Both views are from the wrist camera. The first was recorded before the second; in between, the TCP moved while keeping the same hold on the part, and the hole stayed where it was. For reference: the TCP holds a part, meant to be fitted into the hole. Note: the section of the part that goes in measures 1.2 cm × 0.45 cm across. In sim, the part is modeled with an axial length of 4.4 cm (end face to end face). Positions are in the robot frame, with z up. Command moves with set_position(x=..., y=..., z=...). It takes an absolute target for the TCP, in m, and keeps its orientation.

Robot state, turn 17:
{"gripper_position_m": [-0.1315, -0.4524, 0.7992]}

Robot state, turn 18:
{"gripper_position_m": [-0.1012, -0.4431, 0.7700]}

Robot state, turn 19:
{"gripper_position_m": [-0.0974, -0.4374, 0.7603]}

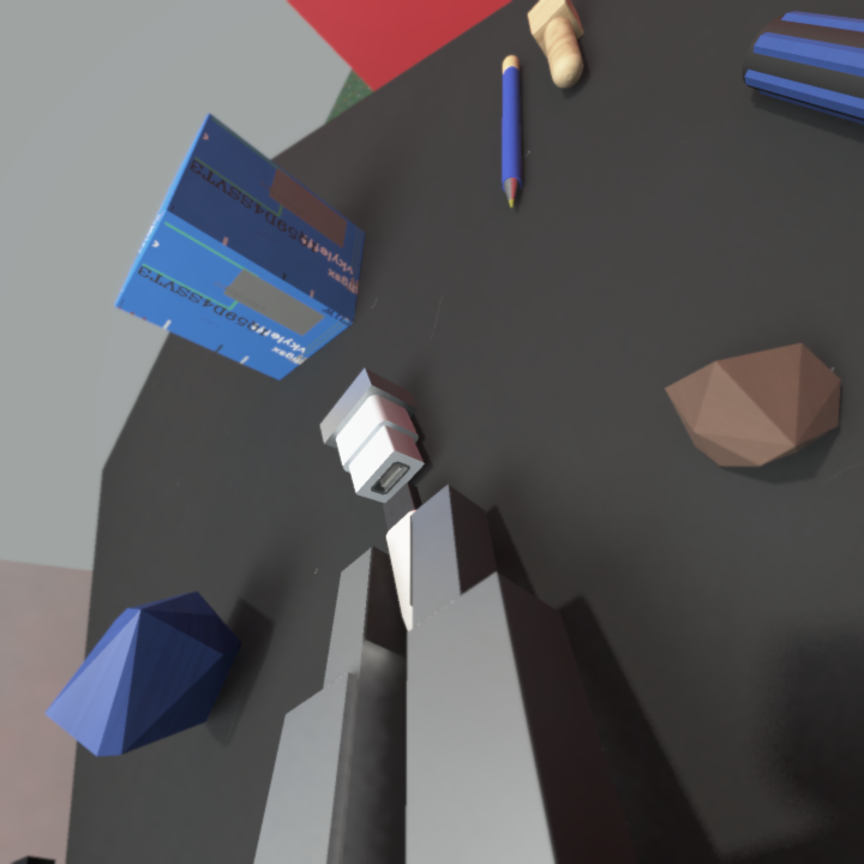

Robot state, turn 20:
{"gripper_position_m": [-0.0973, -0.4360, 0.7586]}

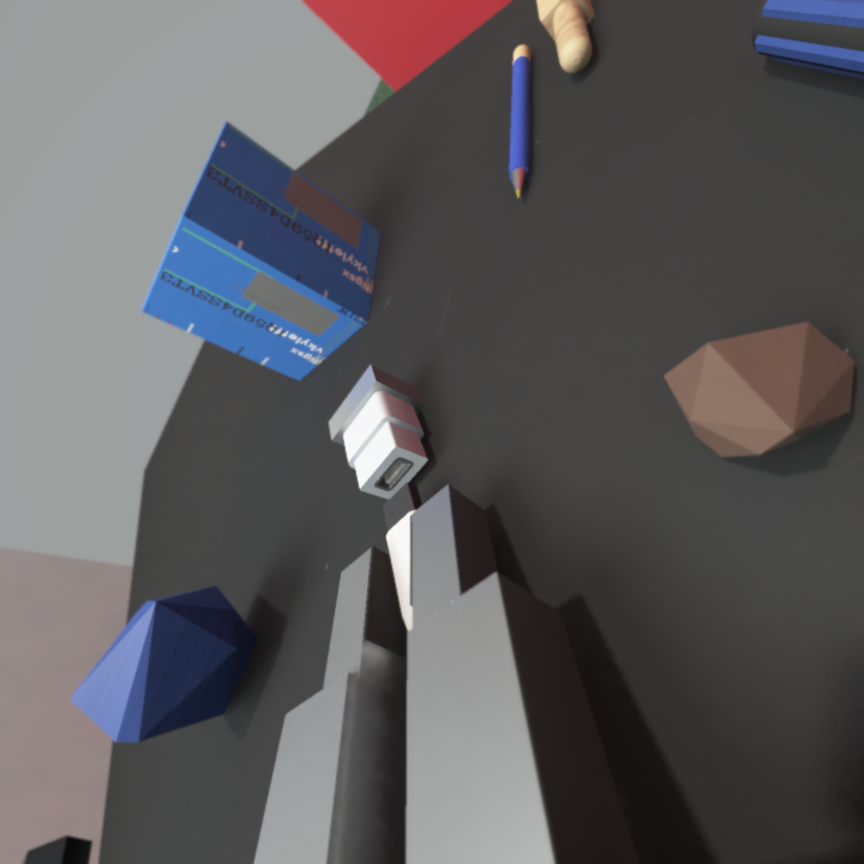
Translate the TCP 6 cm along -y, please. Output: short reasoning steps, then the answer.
Now at [-0.0973, -0.4360, 0.7586]
Move by [0.0000, -0.0600, 0.0000]
x: -0.0973 + 0.0000 = -0.0973
y: -0.4360 - 0.0600 = -0.4960
z: 0.7586 + 0.0000 = 0.7586
Answer: set_position(x=-0.0973, y=-0.4960, z=0.7586)
